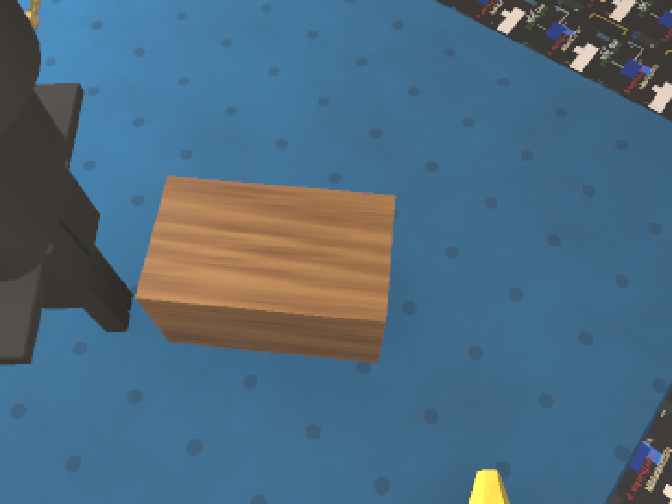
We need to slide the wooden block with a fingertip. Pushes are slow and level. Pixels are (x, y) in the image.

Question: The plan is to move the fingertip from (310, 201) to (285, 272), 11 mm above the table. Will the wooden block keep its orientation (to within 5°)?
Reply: Yes.
